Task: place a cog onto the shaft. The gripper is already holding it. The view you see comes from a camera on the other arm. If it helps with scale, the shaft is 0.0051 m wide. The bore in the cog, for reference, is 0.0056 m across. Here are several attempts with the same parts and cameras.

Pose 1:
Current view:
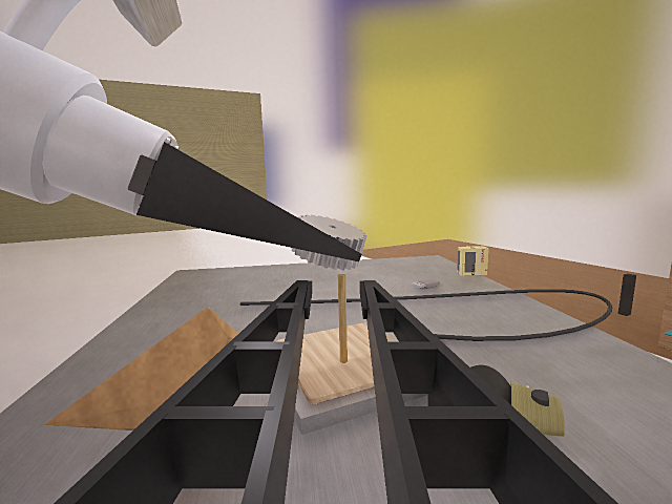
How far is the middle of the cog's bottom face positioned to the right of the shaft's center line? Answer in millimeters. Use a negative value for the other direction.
-10.4
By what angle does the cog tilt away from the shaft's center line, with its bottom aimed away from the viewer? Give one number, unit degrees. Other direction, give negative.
8

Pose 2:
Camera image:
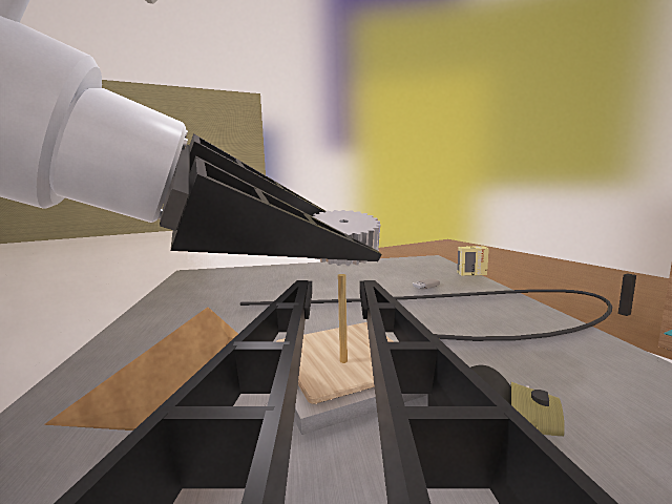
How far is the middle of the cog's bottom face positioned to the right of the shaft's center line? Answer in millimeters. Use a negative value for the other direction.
1.0
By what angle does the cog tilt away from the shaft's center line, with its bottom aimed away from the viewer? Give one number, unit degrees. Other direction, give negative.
13

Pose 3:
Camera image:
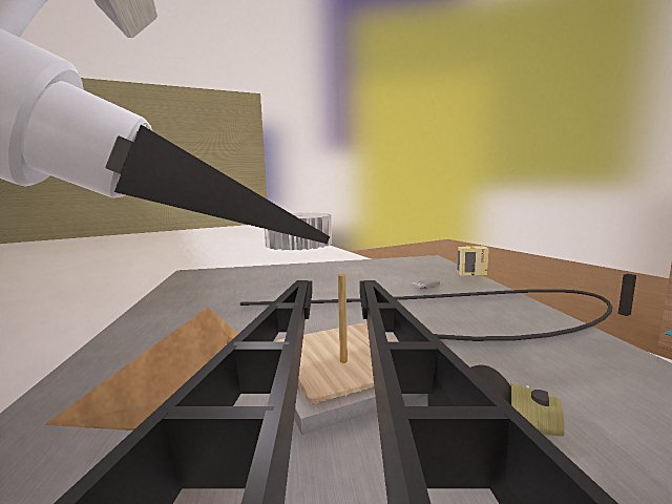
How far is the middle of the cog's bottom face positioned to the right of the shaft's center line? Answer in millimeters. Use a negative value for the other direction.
-27.3
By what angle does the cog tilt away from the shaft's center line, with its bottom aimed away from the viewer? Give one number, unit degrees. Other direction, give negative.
0

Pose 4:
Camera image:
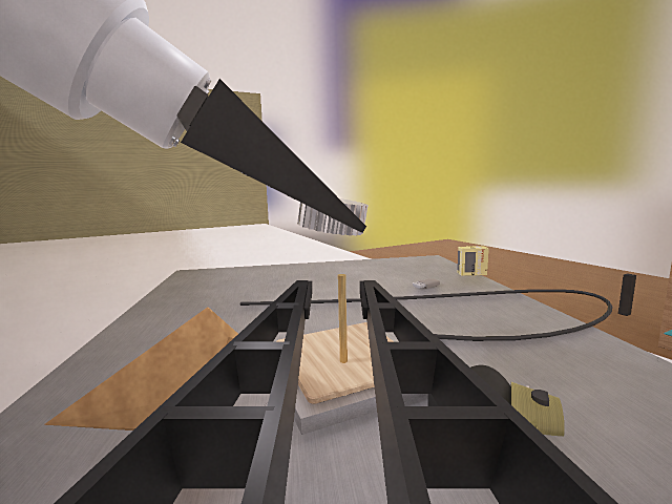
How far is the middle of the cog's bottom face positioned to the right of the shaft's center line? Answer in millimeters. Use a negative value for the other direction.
-6.6
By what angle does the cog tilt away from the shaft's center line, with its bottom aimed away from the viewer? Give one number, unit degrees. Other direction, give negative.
1

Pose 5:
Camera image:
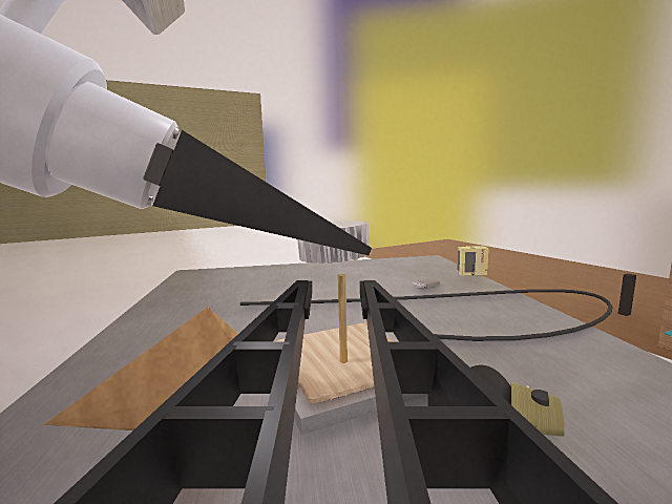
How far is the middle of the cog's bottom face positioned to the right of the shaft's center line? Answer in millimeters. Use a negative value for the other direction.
-4.0
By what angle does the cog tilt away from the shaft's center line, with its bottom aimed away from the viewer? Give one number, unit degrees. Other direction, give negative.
-1

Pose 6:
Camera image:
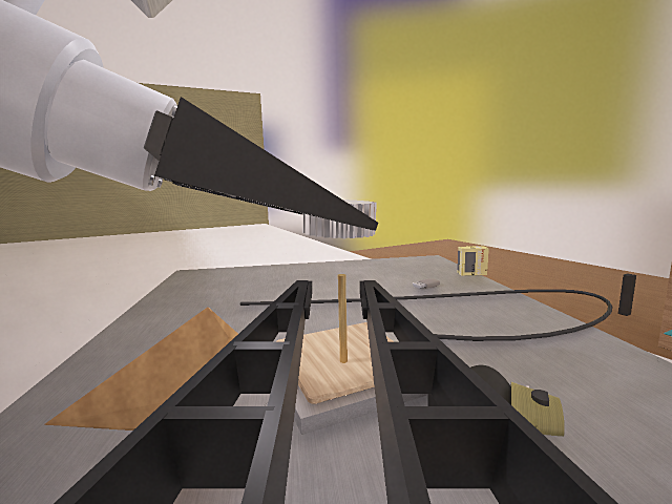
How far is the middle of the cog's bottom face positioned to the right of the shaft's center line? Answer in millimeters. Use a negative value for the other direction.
-1.1
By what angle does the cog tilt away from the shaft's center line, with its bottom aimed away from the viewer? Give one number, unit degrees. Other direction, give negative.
1
